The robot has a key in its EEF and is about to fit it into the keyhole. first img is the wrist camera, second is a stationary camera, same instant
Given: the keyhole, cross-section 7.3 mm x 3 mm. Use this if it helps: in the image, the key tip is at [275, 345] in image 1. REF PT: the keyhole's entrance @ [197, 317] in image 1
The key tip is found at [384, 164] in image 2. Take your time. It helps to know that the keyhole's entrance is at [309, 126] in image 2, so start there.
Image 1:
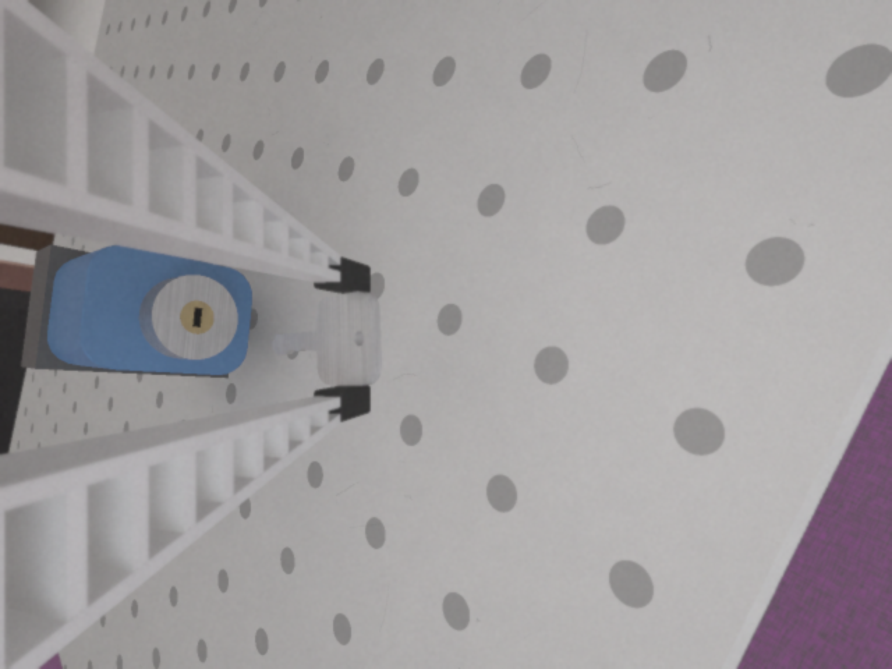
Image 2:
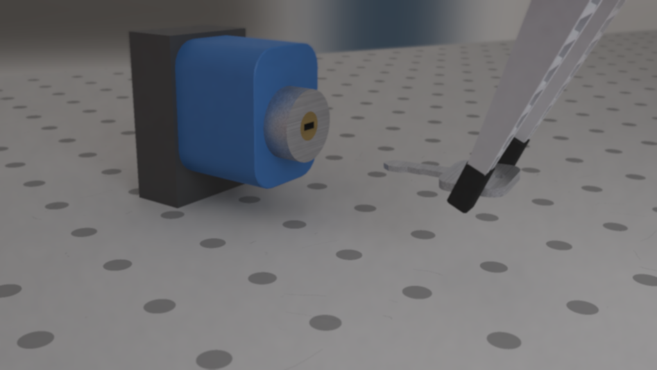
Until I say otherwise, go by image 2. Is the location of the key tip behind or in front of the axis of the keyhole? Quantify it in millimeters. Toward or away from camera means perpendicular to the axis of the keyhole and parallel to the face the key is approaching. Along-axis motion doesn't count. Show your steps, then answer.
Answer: Image 2: tip at [384, 164], keyhole at [309, 126]
Image 1: tip at [275, 345], keyhole at [197, 317]
Let g be the gap along the axis, d the offset away from image 2's camera, and s the offset downward in image 2
s ≈ 9.6 mm
In image 2 it looks 31.4 mm out along the axis: 0.82 g + 0.57 d - 0.01 s = 31.4
In image 1 it looks 10.7 mm across the axis (down is positive): -0.88 d + 0.48 s = 10.7
Solving: g = 43.2 mm, d = -6.9 mm
Answer: 6.9 mm in front
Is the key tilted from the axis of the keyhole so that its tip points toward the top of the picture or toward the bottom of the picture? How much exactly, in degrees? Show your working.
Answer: Tip at [384, 164]
50 mm back along its center line: [512, 182]
If it were straight, that would be at [509, 189]
The difference has a component of 7.4 px toward the top of the picture
At about 2.87 px/mm, that's 7.4 / 2.87 = 2.6 mm
Its tail end leans asin(2.6 / 50) = 3° that way, so its tip points toward the bottom of the picture
Answer: 3 degrees down
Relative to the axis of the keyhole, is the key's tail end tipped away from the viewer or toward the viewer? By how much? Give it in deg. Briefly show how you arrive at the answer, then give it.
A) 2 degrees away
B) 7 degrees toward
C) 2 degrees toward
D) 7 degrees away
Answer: If it were straight, the key would be seen about 62° from end-on
It's seen about 64° from end-on
Its tail end leans 64 - 62 = 2° away from the viewer, so its tip points toward the viewer
Answer: A
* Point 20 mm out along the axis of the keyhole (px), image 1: [223, 315]
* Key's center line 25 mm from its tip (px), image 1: [319, 341]
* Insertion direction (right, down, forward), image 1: [-0.75, 0.00, 0.66]
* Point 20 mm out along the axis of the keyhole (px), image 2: [348, 133]
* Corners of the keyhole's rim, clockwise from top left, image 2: [304, 124], [314, 121], [314, 128], [304, 131]
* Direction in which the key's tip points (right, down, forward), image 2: [-0.85, -0.14, 0.51]
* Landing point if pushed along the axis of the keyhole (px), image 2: [295, 146]
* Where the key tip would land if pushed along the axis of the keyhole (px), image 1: [213, 344]
